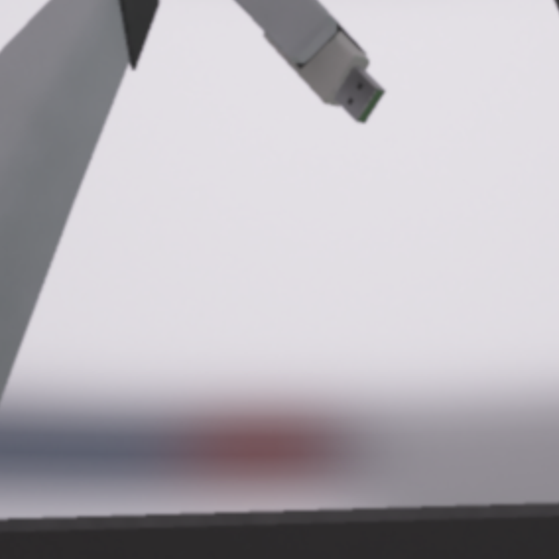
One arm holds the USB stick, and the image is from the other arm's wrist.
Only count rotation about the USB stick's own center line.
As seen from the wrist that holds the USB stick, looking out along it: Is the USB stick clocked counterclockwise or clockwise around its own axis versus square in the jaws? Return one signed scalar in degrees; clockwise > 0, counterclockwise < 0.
19
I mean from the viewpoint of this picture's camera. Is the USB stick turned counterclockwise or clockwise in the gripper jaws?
Counterclockwise
